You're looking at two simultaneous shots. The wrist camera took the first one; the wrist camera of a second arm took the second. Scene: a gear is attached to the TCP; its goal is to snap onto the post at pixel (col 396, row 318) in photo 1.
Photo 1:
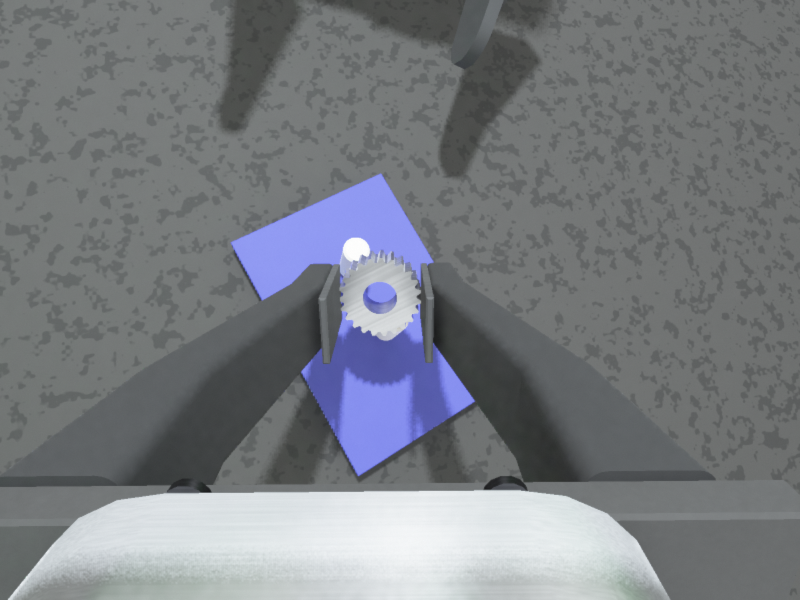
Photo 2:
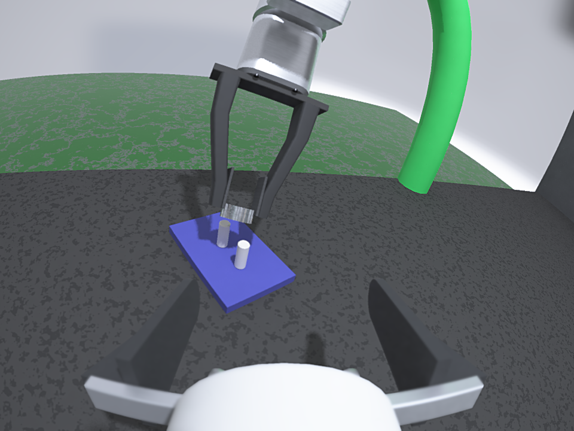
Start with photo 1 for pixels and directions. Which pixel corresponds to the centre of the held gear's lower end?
(381, 287)
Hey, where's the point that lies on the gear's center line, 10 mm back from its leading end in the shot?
(380, 297)
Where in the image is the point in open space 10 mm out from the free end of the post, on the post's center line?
(401, 313)
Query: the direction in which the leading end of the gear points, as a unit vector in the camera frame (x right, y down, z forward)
[0.00, -0.34, 0.94]
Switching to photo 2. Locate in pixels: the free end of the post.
(224, 222)
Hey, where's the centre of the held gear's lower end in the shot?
(235, 219)
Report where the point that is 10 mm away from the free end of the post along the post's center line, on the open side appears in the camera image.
(226, 213)
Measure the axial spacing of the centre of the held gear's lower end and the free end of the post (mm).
10 mm
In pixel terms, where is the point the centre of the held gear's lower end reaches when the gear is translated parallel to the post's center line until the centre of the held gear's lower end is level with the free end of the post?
(233, 229)
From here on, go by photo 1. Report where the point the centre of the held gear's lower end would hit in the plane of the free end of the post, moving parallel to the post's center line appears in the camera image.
(376, 294)
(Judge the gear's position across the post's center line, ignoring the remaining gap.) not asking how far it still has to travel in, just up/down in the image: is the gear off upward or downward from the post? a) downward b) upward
b
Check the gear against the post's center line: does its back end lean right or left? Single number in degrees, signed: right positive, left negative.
-9
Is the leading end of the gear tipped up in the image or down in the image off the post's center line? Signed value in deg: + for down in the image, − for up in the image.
-33
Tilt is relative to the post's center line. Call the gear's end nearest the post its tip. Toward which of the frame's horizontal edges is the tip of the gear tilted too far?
Toward the top edge
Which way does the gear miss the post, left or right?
left
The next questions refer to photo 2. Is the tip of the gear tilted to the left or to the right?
The tip is tilted to the left.
